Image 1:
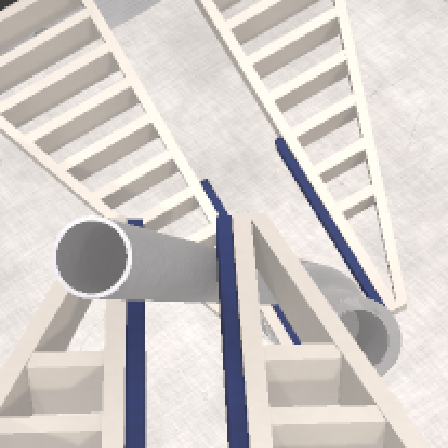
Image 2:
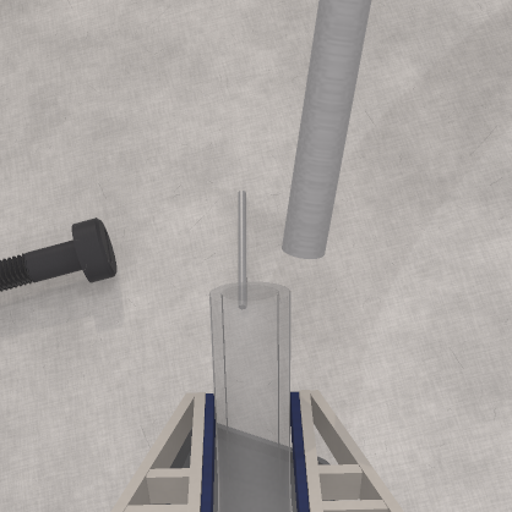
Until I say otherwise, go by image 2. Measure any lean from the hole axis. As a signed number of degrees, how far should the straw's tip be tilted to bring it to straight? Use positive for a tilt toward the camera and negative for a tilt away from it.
+8°

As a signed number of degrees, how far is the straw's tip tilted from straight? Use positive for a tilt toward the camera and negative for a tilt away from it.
-8°

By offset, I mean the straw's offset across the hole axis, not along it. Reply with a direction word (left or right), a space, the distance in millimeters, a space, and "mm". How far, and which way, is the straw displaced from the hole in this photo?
right 7.0 mm

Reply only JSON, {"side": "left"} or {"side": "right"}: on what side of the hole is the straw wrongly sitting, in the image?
{"side": "right"}

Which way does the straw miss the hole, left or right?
right

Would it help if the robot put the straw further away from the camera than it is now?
Yes

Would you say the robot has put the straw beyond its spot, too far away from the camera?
No

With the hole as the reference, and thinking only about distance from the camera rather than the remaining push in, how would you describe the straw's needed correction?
Further from the camera

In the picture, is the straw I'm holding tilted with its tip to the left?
Yes

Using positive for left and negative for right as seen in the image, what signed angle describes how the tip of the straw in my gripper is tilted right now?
8°
